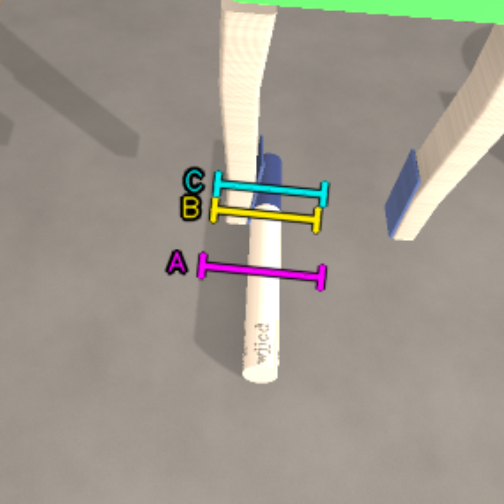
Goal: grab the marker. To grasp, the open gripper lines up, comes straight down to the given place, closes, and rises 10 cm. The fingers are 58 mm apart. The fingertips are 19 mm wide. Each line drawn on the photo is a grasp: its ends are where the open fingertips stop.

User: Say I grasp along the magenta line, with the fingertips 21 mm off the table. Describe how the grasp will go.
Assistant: The fingers miss it, and close on air.
